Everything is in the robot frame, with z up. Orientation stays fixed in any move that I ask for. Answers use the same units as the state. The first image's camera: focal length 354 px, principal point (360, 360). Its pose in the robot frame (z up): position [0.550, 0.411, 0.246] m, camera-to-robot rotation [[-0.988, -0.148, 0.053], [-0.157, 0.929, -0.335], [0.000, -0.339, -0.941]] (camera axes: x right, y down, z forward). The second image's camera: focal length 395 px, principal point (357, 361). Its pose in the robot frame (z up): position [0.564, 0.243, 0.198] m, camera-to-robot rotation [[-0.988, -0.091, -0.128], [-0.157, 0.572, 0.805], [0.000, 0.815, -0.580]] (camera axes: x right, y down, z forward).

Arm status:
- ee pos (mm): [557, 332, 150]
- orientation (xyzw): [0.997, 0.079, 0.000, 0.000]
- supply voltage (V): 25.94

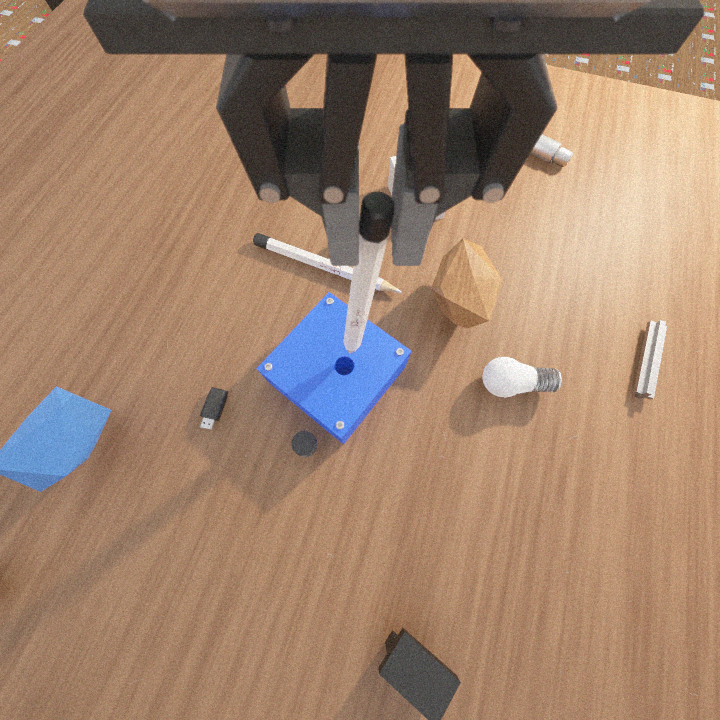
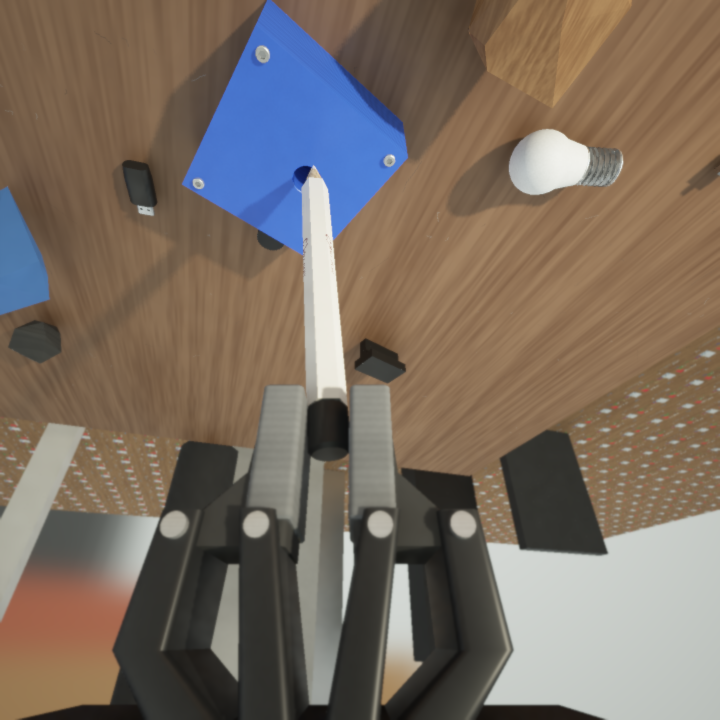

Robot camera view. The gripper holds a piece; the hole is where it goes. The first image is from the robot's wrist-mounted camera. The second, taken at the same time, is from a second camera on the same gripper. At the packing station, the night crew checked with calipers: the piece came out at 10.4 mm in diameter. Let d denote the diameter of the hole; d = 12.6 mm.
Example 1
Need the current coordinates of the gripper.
[557, 332, 150]
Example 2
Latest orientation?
[0.997, 0.079, 0.000, 0.000]
